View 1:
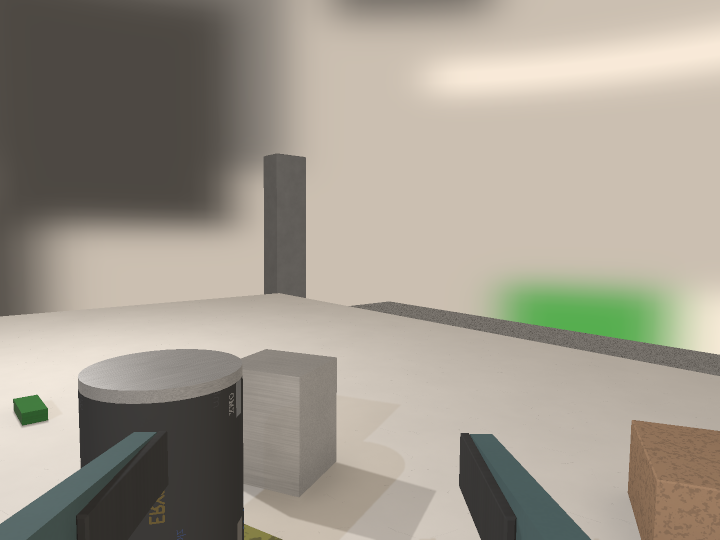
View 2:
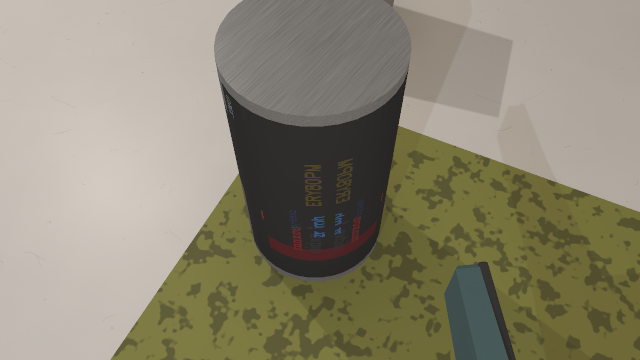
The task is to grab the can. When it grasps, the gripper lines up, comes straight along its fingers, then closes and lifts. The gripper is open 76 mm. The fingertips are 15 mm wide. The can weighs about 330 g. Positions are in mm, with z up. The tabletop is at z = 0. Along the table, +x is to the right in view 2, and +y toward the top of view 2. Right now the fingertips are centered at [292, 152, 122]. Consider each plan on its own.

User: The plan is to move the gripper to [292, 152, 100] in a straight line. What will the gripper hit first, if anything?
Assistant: Nothing

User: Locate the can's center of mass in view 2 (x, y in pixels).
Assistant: [314, 151]

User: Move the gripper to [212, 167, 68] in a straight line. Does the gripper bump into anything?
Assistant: No.
